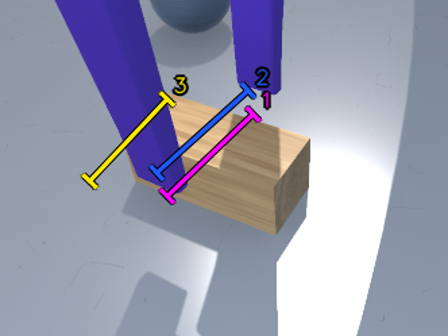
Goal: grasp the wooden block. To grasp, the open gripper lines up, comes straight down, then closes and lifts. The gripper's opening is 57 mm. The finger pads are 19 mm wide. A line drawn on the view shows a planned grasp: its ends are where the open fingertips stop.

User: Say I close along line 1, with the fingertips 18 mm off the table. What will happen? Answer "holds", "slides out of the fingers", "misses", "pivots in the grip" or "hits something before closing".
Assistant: holds
